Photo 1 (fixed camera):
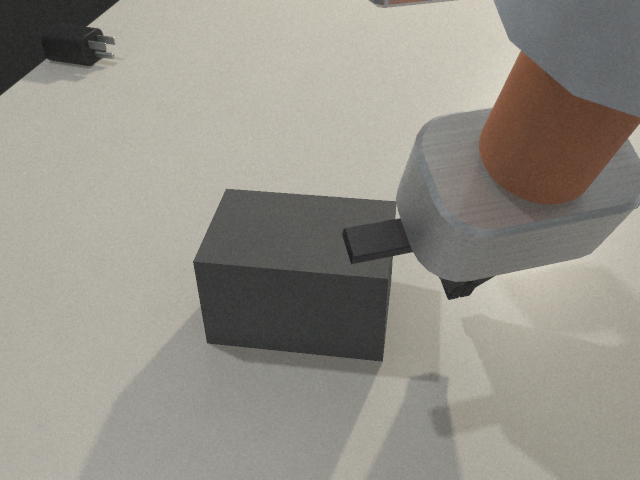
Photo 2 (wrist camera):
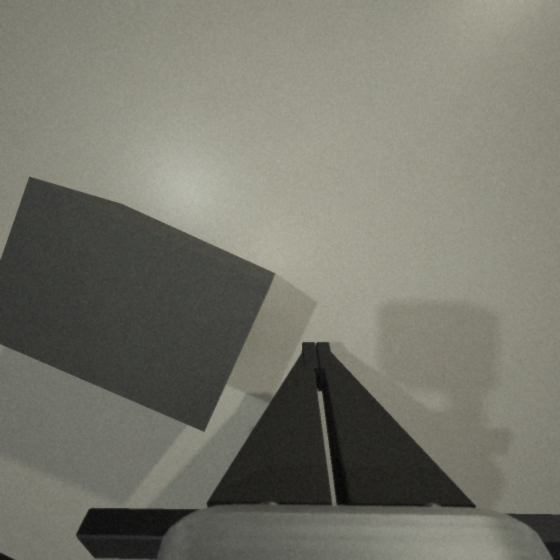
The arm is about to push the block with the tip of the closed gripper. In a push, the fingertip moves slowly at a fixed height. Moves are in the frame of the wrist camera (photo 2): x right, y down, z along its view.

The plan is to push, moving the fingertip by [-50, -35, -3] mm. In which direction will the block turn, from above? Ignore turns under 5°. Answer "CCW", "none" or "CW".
CCW

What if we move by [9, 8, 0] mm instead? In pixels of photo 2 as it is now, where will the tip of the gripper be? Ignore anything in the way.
[334, 372]

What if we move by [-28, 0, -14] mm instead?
[248, 363]

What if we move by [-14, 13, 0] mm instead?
[282, 382]

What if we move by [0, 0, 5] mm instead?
[313, 351]

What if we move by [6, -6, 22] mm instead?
[321, 331]

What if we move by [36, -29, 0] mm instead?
[394, 288]
